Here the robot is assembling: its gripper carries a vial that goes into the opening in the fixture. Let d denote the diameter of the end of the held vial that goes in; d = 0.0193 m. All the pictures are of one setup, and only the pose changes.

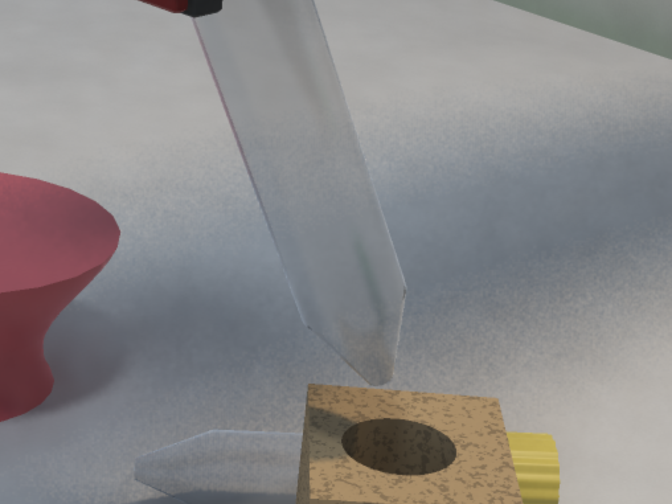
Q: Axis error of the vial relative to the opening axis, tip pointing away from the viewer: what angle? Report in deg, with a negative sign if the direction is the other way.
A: 12
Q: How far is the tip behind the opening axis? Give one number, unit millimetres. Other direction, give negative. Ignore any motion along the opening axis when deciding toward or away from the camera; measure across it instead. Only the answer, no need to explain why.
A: 2.7
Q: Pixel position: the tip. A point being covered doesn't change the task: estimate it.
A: (380, 377)
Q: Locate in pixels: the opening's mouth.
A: (399, 446)
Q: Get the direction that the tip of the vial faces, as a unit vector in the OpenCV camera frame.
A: [0.27, 0.81, 0.52]

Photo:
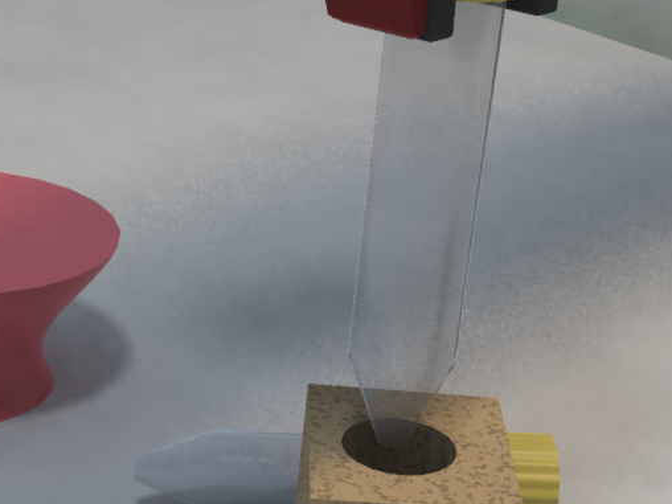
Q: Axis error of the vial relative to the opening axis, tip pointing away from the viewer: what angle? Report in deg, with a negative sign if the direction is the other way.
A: 0
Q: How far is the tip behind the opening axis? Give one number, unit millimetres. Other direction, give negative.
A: 1.0
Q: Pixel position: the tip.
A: (390, 441)
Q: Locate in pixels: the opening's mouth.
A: (399, 446)
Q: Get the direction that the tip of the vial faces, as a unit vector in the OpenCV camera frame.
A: [-0.11, 0.92, 0.39]

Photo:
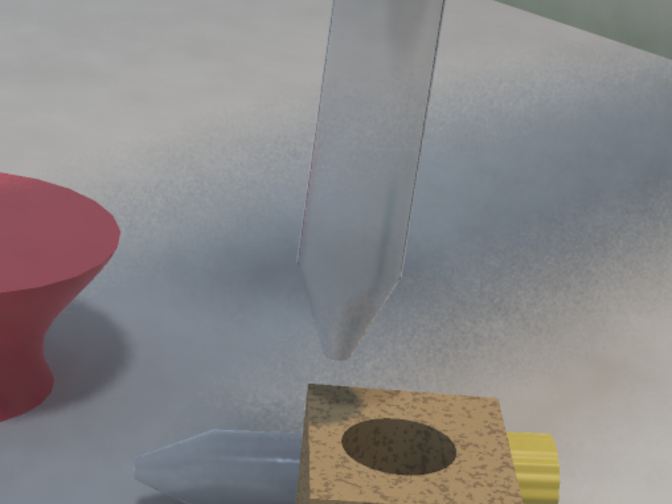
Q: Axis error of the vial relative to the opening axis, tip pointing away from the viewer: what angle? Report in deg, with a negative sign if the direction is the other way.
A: -4
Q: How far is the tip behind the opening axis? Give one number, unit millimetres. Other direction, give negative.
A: 10.9
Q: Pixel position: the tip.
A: (336, 355)
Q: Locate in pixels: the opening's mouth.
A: (399, 446)
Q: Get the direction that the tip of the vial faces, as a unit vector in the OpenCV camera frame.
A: [-0.15, 0.94, 0.31]
